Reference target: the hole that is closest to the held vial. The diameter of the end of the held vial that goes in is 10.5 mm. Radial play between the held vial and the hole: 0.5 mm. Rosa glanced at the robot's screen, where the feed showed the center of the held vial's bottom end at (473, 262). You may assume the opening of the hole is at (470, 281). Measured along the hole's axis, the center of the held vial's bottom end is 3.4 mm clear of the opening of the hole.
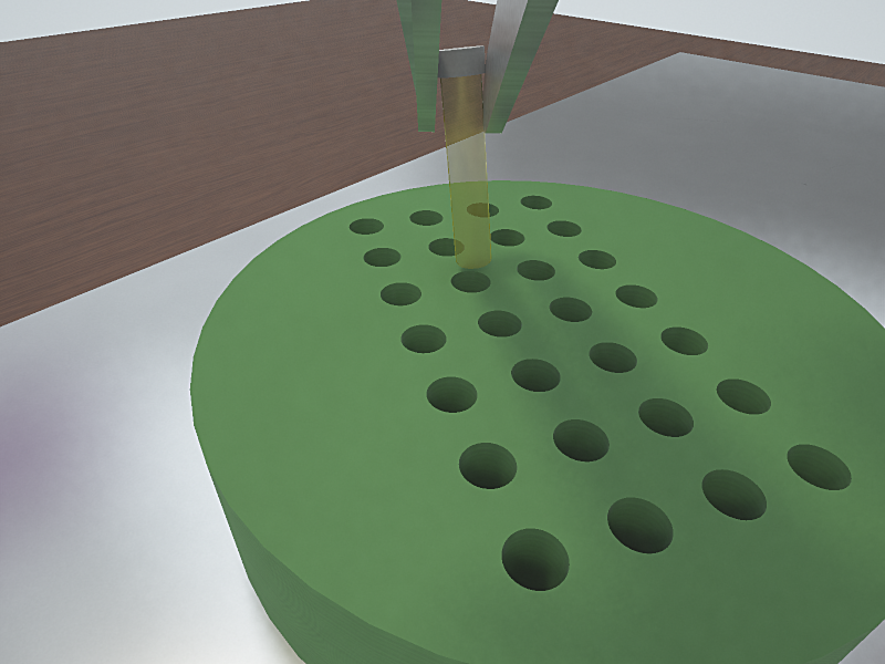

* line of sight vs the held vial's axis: 69°
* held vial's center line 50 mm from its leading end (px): (460, 76)
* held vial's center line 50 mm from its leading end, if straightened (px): (485, 82)
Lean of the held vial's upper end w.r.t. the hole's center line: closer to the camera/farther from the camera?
farther
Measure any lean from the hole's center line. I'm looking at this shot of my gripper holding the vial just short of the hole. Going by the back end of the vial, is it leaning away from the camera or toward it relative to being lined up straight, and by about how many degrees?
Away from the camera, 10°
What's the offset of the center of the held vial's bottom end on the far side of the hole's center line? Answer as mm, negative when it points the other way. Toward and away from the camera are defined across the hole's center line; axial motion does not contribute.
5.0
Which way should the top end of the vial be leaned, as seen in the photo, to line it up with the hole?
Right
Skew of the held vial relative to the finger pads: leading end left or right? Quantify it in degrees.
right, 7°
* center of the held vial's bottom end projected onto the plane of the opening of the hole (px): (473, 272)
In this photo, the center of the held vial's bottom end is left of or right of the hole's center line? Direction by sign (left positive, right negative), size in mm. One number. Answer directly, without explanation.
-0.6
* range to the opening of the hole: 16.6 cm
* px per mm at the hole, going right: 3.5
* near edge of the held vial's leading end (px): (473, 268)
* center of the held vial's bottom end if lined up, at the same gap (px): (471, 271)
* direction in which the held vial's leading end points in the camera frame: [0.09, 0.88, 0.47]
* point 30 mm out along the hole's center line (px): (476, 183)
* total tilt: 12°
